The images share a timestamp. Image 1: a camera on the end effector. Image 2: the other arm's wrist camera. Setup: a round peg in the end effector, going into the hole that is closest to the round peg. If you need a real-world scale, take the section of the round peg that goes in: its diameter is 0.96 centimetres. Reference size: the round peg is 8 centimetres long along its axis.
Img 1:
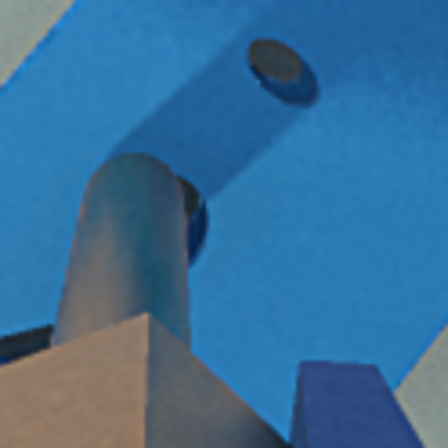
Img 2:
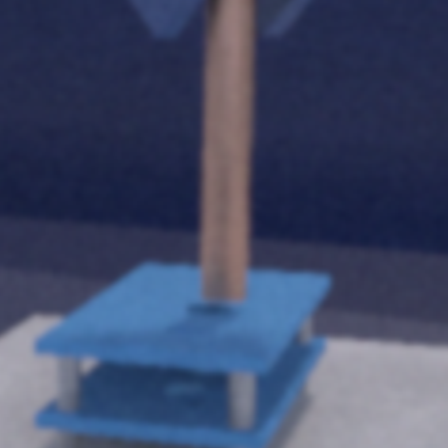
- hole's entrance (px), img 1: (157, 225)
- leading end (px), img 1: (133, 206)
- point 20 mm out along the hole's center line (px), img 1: (158, 285)
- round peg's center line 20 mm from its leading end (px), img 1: (127, 273)
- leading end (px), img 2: (223, 298)
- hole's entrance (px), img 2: (208, 309)
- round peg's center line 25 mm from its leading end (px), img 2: (226, 177)
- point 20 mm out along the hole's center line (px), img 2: (211, 214)
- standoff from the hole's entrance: 3 mm
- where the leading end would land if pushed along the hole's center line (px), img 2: (223, 310)
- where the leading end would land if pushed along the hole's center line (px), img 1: (133, 199)

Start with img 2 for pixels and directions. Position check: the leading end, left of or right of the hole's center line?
right

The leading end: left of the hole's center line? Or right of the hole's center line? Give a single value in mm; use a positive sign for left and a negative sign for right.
-3

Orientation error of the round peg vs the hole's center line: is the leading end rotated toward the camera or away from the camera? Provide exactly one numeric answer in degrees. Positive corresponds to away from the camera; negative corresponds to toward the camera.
-2

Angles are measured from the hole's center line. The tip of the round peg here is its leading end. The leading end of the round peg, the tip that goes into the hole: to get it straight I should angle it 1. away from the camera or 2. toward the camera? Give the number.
1

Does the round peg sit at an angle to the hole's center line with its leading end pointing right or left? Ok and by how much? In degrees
1° right

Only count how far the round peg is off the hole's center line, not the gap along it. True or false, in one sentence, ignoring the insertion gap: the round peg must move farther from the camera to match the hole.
True, it must move farther from the camera.

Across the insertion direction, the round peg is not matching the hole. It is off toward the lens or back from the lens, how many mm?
Toward the lens, 1 mm.

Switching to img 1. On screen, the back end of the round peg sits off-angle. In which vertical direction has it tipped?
Down

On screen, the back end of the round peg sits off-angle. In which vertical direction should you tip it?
Up
